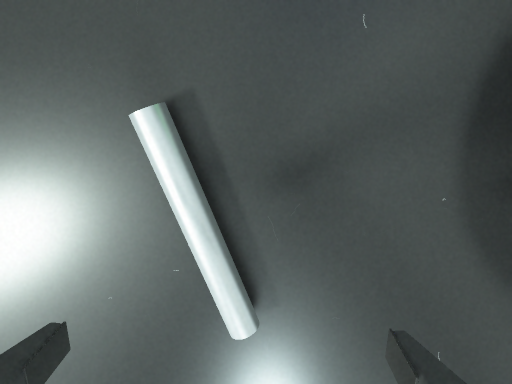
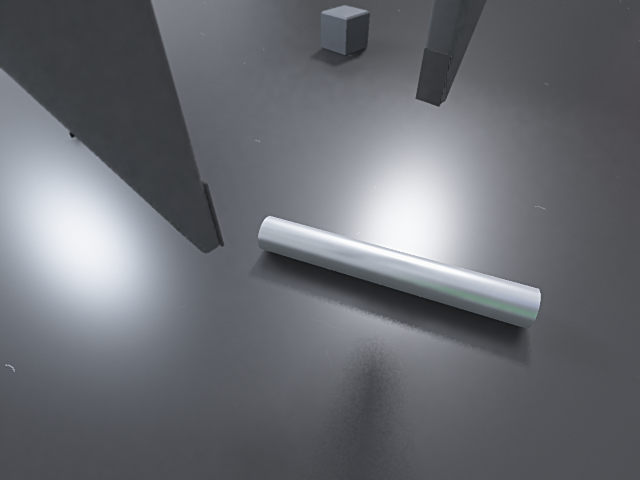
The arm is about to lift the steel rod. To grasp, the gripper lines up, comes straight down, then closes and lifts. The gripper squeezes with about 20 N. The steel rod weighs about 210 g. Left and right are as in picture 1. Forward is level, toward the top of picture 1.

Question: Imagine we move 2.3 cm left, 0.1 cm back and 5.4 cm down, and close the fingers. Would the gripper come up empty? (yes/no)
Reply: yes

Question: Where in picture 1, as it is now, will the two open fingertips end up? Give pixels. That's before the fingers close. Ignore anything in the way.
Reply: (84, 258) and (296, 262)

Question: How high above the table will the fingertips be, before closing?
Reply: 1.7 cm
